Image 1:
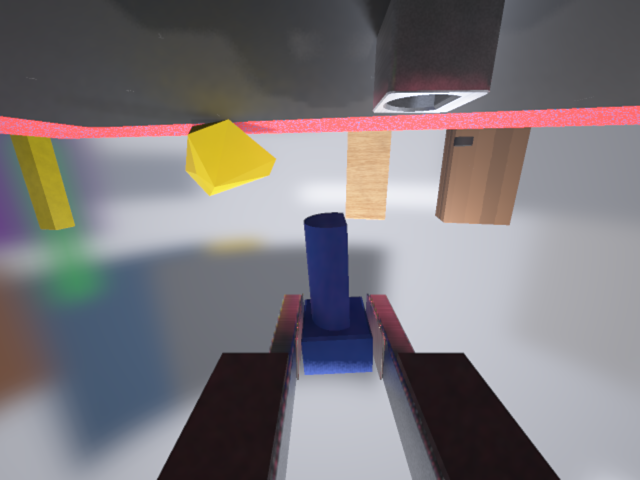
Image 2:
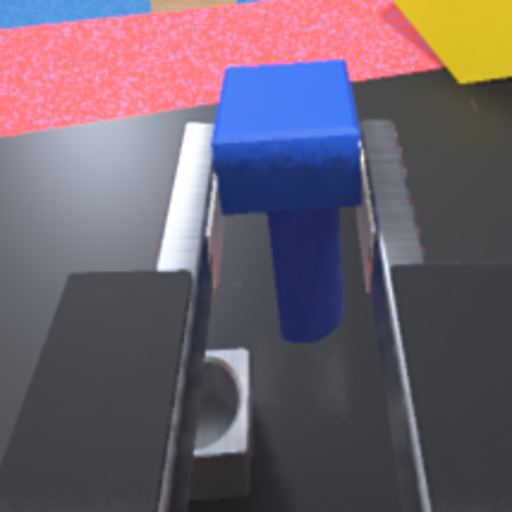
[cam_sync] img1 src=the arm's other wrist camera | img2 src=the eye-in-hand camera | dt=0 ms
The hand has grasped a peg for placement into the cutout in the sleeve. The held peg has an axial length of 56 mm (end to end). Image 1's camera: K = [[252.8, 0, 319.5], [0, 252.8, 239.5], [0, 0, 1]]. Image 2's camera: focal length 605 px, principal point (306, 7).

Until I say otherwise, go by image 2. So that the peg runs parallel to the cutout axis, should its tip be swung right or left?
left
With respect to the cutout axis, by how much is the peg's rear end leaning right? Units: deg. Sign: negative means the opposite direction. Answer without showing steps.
-3
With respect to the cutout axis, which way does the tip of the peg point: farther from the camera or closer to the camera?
closer
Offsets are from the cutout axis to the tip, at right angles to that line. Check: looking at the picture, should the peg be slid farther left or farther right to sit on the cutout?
Farther left
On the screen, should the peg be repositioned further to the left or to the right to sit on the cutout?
It should be repositioned further to the left.
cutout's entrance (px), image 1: (422, 104)
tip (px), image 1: (330, 219)
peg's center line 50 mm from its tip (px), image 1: (335, 338)
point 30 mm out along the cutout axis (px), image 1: (411, 207)
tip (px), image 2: (304, 306)
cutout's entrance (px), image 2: (197, 399)
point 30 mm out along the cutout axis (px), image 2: (186, 324)
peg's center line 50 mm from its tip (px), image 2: (287, 119)
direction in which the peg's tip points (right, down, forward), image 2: [0.06, 0.91, 0.41]
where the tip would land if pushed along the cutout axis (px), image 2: (304, 393)
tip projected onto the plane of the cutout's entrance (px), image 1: (331, 104)
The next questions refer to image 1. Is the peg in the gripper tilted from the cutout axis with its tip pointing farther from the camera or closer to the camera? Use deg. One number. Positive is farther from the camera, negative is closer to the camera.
-5
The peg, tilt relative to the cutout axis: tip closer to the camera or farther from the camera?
closer
